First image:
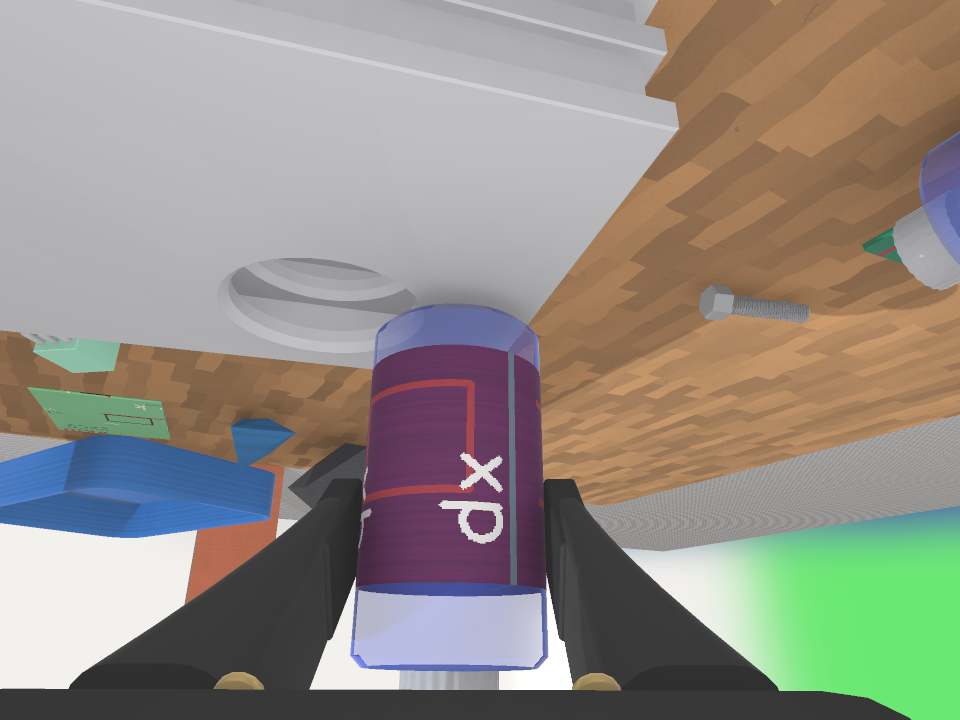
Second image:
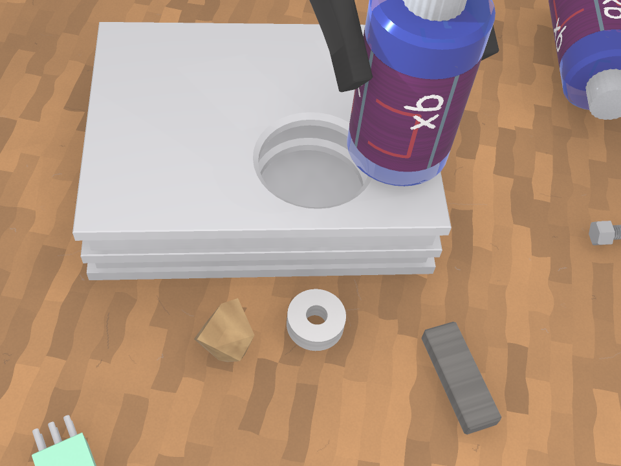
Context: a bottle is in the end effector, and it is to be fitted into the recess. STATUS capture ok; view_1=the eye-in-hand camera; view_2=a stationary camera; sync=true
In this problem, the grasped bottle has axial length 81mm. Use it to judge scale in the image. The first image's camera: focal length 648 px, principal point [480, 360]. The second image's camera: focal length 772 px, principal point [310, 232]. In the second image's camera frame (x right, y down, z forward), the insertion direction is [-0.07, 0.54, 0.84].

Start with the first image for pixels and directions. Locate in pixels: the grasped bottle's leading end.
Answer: [457, 337]

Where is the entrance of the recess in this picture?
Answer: [323, 312]

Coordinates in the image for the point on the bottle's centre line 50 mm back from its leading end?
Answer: [452, 561]

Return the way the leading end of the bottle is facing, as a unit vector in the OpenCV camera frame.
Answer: [0.01, -0.92, 0.40]

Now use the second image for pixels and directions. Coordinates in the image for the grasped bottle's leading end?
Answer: [397, 148]

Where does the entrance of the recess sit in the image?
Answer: [314, 158]

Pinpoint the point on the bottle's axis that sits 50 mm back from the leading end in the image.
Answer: [421, 48]

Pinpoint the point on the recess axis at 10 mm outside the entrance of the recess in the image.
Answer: [316, 140]

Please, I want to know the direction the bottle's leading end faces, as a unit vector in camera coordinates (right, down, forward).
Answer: [-0.06, 0.54, 0.84]

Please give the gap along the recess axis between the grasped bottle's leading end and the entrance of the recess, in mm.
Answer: 3 mm

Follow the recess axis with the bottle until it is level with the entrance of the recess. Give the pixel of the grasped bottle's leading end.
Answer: [395, 154]

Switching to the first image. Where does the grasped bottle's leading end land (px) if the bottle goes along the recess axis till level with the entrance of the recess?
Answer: [457, 325]

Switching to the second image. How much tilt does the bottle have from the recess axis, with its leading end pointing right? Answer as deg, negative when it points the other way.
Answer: 0

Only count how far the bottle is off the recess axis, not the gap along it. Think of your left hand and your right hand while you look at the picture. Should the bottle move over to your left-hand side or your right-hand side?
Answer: It should move over to the left-hand side.

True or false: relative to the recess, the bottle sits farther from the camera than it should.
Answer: True

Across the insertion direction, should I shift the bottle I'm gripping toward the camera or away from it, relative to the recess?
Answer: I should shift it toward the camera.

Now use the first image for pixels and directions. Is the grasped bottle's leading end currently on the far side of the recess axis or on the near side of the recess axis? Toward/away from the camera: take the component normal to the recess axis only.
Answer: far side
